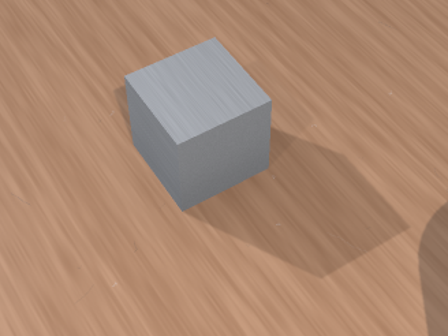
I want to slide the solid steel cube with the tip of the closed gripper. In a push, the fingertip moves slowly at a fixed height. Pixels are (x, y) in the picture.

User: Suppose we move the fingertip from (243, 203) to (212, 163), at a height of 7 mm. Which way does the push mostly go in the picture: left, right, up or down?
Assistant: up

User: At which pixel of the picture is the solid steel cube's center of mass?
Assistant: (198, 123)

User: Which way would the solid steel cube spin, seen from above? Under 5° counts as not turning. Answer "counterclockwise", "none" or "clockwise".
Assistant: none
